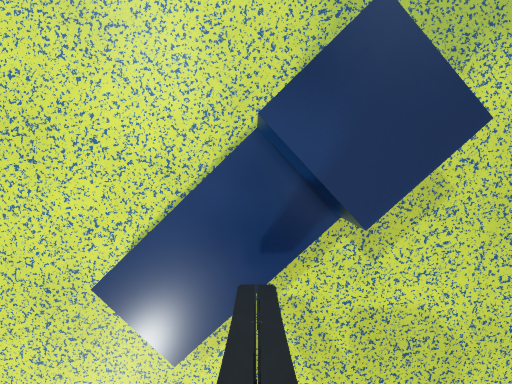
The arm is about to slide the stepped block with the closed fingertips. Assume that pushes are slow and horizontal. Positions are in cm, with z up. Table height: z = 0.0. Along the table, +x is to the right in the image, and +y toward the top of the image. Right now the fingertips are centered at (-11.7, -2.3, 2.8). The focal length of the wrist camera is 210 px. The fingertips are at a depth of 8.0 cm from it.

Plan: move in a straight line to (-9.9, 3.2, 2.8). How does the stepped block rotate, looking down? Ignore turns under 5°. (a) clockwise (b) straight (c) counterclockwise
b
